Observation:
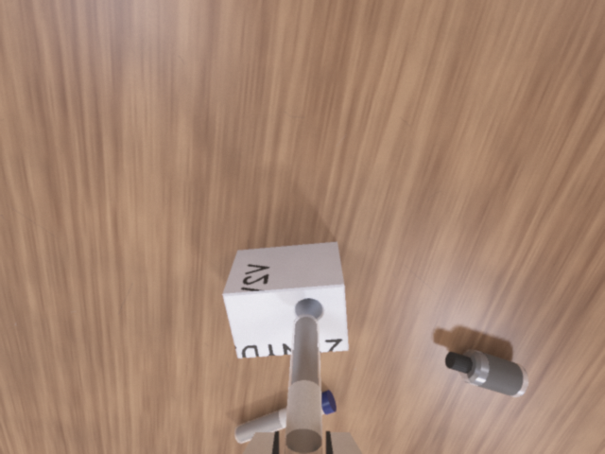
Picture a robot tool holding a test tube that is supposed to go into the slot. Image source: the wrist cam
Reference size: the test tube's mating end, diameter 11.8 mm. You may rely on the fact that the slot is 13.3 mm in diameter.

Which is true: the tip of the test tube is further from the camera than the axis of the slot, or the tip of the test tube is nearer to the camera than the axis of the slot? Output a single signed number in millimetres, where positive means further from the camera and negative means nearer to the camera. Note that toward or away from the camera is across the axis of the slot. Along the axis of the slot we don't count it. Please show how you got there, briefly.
Tip at [306, 323], slot at [308, 310]
Gap along the axis ≈ 8.2 mm
Pushed straight in, it lands at [306, 312]
Its miss has a component of 1.4 px further from the camera
Scale that way ≈ 1.72 px/mm
Offset = 1.4 / 1.72 = 0.8 mm
Answer: 0.8

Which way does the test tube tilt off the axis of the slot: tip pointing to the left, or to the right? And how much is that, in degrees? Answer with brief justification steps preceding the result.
Tip at [306, 323]
50 mm back along its center line: [303, 426]
If it were straight, that would be at [306, 426]
The difference has a component of 2.1 px to the left
At about 3.07 px/mm, that's 2.1 / 3.07 = 0.7 mm
Its rear end leans asin(0.7 / 50) = 1° that way, so its tip points to the right
Answer: Right, 1°

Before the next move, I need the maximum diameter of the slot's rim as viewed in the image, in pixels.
28 px

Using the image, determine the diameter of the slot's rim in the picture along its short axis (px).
23 px

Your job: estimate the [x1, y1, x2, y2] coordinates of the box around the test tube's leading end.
[294, 314, 317, 332]

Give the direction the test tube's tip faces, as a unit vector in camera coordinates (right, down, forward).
[0.02, -0.43, 0.90]

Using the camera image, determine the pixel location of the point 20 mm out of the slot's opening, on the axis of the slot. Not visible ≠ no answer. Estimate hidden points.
[309, 341]
